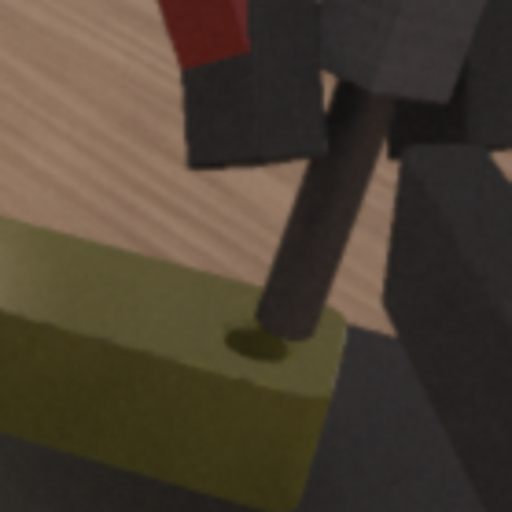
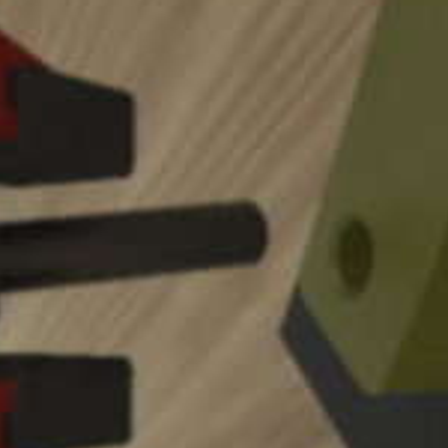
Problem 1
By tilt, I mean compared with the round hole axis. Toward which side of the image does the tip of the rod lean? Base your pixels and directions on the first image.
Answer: Left

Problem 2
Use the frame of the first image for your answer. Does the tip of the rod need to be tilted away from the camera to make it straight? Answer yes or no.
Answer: yes

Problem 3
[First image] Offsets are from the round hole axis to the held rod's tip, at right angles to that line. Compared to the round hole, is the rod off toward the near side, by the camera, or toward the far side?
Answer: Toward the near side, 10.0 mm.

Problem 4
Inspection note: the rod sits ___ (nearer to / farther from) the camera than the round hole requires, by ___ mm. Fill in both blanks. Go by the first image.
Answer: Nearer to, 10.0 mm

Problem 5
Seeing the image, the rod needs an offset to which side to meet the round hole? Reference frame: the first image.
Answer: The left
